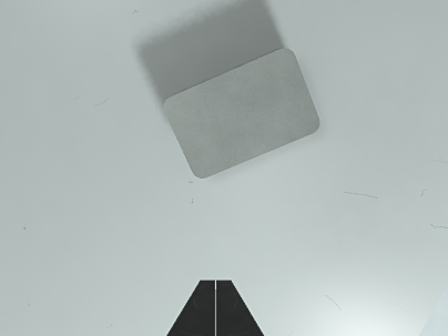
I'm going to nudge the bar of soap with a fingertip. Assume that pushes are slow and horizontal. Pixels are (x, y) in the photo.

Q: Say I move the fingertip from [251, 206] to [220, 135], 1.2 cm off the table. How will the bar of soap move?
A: It slides, and turns clockwise by about 25° (seen from above).
